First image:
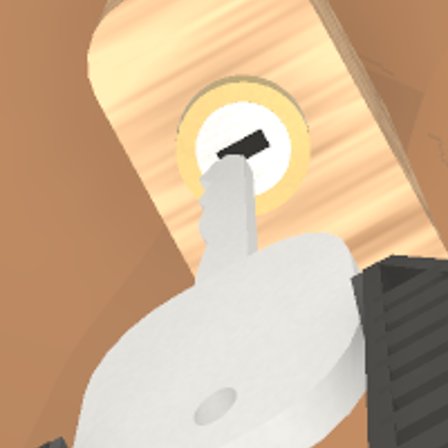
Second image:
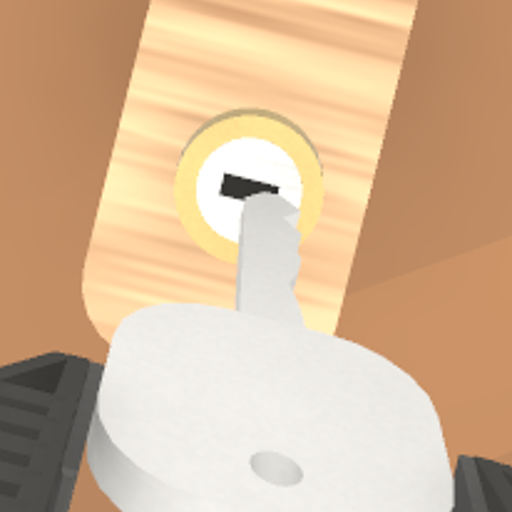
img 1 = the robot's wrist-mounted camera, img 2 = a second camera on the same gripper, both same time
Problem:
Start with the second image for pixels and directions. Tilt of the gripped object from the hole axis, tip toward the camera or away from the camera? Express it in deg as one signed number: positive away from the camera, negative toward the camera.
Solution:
0.0
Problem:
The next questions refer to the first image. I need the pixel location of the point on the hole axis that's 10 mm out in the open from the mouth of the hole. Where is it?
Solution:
[244, 179]
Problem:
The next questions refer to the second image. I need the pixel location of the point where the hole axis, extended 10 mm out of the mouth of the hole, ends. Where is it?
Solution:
[247, 224]
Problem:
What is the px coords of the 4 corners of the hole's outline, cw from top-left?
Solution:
[224, 172], [279, 186], [274, 208], [218, 194]
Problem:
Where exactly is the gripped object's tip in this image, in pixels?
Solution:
[270, 204]
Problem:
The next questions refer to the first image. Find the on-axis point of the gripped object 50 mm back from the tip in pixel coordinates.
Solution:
[225, 396]
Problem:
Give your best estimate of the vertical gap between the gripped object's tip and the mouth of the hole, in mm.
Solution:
2.6 mm
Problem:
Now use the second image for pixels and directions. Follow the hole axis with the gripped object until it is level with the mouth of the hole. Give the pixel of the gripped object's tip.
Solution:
[270, 195]
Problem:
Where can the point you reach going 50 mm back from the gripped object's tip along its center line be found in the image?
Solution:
[270, 459]
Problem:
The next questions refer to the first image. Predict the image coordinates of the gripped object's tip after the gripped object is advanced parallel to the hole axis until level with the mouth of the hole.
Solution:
[225, 159]
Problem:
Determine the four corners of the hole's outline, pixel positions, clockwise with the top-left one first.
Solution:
[215, 152], [260, 128], [270, 146], [225, 170]
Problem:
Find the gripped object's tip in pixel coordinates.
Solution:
[225, 167]
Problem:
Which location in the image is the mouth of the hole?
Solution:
[243, 149]
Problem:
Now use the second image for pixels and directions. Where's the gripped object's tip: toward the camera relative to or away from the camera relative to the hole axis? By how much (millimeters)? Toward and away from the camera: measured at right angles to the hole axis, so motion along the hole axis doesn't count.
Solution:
away, 0.6 mm
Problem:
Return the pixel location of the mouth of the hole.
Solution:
[249, 190]
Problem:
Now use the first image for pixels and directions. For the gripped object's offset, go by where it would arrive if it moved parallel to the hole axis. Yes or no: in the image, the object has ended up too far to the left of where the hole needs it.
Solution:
Yes
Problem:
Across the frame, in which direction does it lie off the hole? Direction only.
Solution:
left
